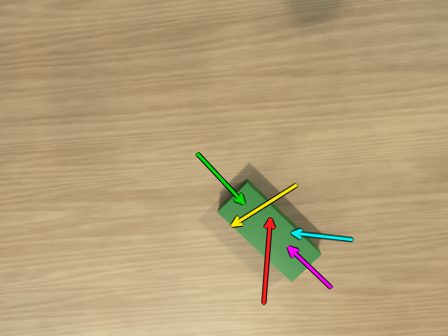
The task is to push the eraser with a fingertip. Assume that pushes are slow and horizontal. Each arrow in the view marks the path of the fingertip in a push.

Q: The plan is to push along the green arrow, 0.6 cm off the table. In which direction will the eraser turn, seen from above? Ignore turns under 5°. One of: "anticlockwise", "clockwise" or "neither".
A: neither
